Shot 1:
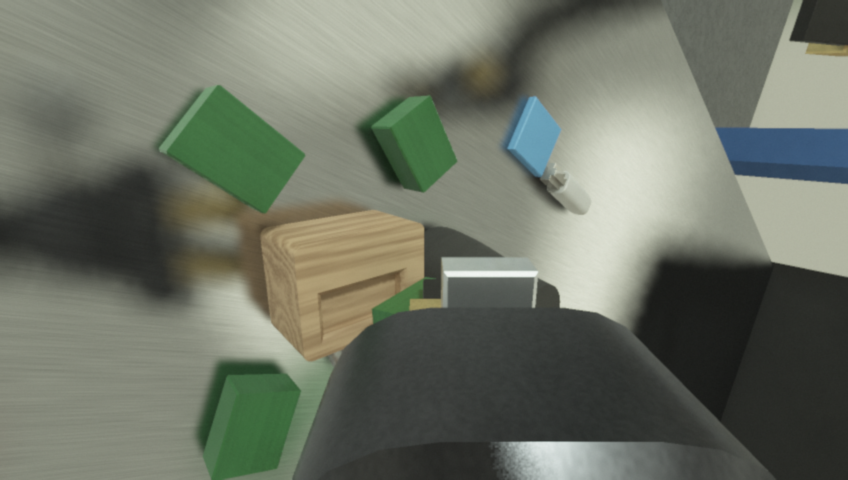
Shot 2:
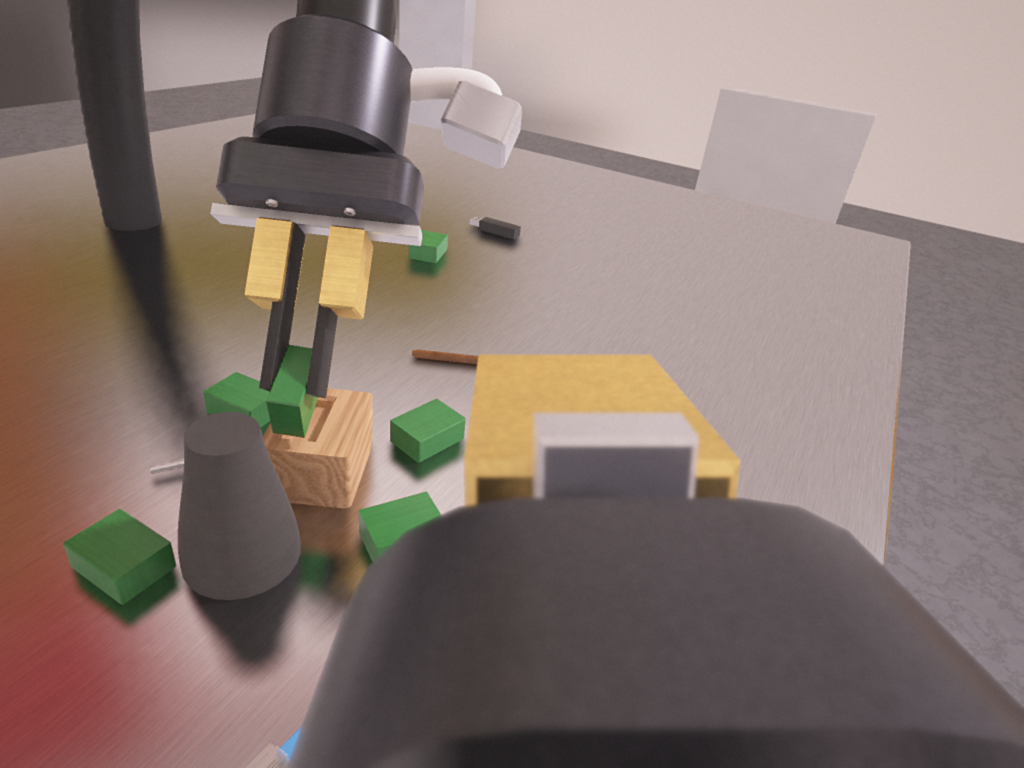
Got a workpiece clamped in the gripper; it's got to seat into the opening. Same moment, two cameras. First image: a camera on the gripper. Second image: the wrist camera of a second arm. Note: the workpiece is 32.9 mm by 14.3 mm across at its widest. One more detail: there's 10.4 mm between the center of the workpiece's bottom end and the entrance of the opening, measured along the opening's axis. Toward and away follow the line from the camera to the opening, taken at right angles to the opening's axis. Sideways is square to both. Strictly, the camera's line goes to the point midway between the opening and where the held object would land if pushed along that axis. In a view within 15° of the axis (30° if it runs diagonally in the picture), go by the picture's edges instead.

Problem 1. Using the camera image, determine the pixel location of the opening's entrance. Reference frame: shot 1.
(367,303)

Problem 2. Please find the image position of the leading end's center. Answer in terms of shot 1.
(400,309)

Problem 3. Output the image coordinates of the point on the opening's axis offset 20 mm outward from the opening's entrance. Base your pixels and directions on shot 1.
(399,323)

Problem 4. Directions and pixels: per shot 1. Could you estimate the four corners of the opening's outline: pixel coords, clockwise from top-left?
(323,297), (403,273), (403,308), (326,336)

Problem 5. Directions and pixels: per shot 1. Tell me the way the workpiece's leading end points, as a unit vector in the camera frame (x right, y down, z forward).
[-0.85, -0.09, 0.52]

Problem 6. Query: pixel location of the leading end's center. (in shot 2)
(299,407)

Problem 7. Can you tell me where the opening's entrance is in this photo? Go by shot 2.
(307,416)

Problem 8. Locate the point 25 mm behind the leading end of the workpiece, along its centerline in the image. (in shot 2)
(293,373)

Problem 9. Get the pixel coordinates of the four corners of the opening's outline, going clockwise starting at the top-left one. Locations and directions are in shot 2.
(302,395), (332,398), (312,439), (280,435)

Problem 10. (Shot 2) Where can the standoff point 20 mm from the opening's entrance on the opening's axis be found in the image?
(304,381)

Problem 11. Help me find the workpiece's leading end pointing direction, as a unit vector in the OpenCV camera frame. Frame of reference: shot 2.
[-0.14, 0.62, 0.77]

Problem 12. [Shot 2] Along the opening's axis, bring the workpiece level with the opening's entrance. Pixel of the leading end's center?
(300,425)

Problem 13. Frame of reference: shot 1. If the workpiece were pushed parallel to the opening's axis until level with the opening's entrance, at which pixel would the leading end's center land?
(384,299)

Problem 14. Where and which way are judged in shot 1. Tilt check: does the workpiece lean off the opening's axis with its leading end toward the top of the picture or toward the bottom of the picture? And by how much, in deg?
down, 14.9°

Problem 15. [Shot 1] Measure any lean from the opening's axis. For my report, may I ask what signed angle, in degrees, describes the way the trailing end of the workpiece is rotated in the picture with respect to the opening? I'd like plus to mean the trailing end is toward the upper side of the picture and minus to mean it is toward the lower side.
+14.9°

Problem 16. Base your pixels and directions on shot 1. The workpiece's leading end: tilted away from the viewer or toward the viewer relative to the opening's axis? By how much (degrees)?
toward, 11.2°

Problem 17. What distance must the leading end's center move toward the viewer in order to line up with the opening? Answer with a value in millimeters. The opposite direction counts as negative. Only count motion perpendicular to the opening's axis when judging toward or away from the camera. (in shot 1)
+6.4

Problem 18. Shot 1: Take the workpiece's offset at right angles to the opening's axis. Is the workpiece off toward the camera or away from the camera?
away from the camera

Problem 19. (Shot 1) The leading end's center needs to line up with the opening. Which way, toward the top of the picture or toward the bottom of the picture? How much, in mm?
down, 4.4 mm

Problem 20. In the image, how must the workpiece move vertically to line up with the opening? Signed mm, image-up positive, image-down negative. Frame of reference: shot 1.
-4.4 mm

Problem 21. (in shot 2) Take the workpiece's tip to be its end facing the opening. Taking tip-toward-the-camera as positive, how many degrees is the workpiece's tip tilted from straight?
-18.5 degrees

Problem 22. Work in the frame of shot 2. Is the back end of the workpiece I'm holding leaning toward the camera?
Yes.
